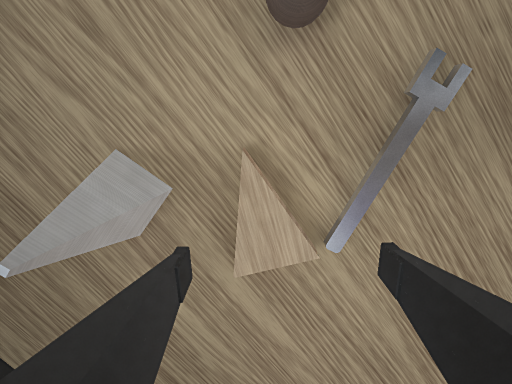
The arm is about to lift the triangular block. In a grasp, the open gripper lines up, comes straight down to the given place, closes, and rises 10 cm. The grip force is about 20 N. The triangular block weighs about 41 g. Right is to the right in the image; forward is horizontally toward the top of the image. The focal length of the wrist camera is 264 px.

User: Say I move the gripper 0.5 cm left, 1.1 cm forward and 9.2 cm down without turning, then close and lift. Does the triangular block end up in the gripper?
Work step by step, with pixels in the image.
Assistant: Open fingertips: (212, 186) and (321, 184)
Their height above the table: 0.8 cm
Way in: clear.
The fingers overlap it by 1.1 cm from their tips.
Width at the pads: 2.6 cm
Once gripped, the pads press on it about 20° from head-on.
Weight: about 41 g
Center of mass: (265, 227), 3.4 cm horizontally from the middle of where it's gripped
The pads can hold that.
Answer: Yes

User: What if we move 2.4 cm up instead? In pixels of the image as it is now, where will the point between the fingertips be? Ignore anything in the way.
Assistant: (290, 295)

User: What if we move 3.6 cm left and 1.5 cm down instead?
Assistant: (210, 244)
